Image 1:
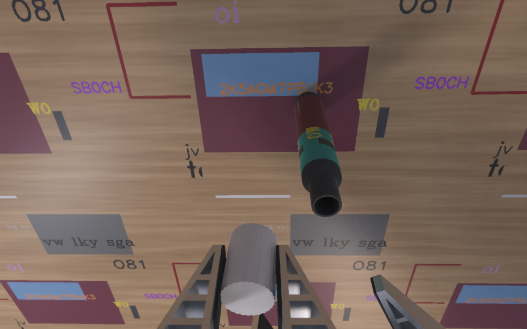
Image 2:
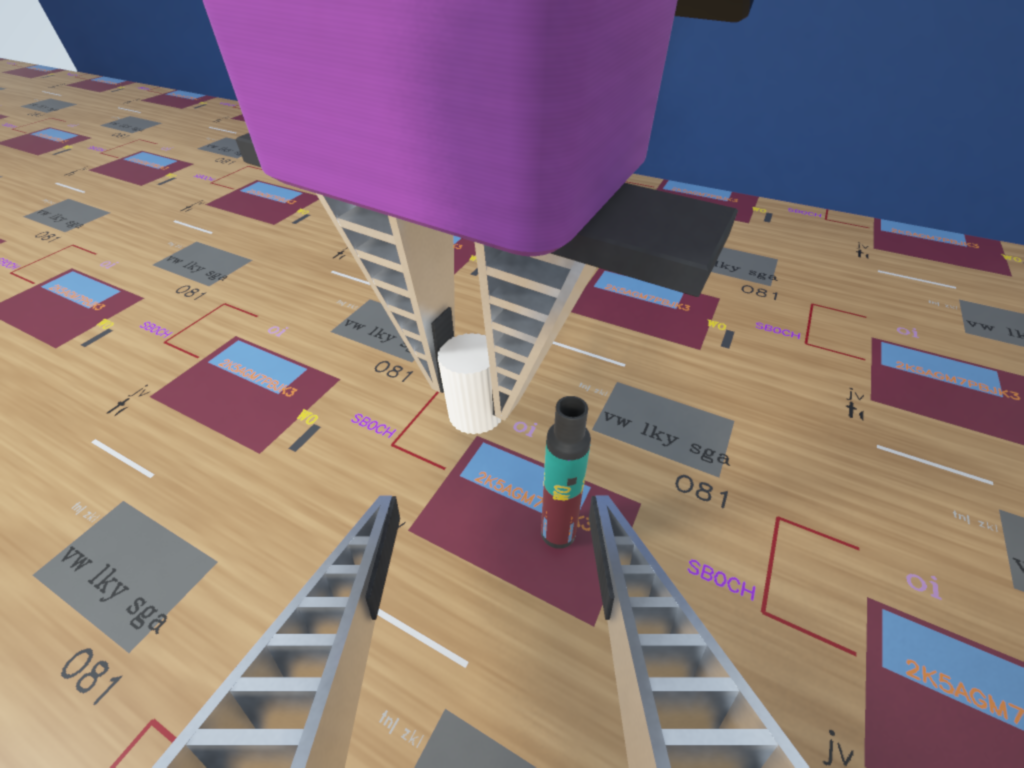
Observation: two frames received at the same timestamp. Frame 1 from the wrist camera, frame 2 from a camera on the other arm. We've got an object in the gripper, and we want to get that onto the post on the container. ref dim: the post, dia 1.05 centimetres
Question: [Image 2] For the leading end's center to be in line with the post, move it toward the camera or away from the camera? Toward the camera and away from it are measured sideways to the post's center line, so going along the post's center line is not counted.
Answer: Away
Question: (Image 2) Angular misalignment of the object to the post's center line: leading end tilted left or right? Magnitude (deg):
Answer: 1° right
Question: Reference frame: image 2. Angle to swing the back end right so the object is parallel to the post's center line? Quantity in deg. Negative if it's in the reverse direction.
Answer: 1
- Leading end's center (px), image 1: [253, 240]
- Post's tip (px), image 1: [326, 206]
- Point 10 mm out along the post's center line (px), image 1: [330, 226]
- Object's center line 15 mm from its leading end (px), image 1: [250, 273]
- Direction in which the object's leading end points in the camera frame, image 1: [0.05, -0.56, 0.82]
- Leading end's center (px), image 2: [476, 412]
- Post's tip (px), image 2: [572, 407]
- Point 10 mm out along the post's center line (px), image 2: [574, 385]
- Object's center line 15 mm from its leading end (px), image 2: [472, 378]
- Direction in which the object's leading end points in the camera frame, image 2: [0.04, 0.71, 0.70]
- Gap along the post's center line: 0 mm
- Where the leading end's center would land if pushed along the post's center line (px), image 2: [476, 413]
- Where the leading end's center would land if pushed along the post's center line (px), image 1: [253, 239]
